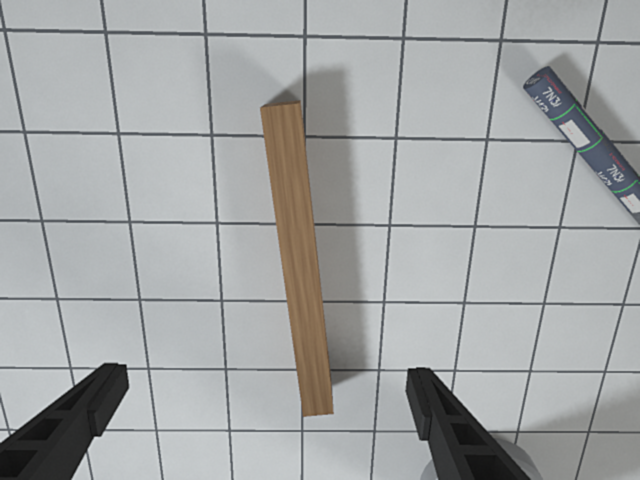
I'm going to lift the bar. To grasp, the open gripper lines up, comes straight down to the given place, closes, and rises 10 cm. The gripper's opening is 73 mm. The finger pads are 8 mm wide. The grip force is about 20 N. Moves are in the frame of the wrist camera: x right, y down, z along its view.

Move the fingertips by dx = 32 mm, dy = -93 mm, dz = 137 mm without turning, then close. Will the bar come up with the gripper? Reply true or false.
false

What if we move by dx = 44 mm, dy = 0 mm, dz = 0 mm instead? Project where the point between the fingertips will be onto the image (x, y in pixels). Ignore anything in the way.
(434, 377)

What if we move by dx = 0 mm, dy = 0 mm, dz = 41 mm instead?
(281, 342)
